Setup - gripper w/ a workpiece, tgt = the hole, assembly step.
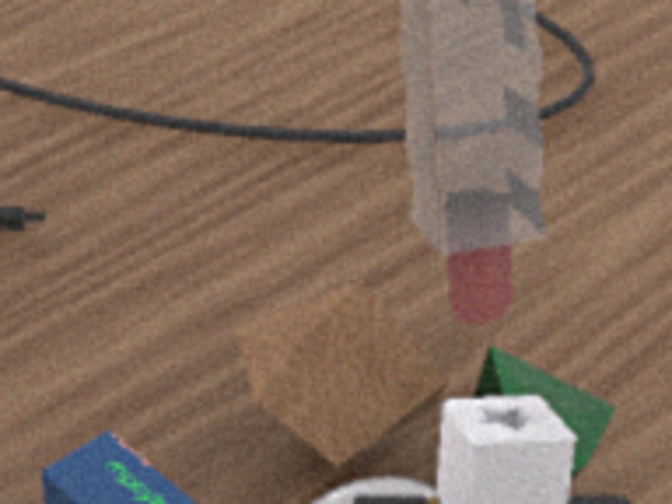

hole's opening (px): (507, 416)
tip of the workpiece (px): (479, 319)
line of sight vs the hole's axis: 68°
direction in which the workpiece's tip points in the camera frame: [0.14, 0.89, 0.43]
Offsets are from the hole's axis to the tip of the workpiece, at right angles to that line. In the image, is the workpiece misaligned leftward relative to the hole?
Yes
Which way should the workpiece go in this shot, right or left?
It should go right.
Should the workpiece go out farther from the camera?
No
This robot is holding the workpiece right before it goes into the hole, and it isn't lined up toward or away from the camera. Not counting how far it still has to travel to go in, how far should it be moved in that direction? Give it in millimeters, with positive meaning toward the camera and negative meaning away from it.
+3.9 mm
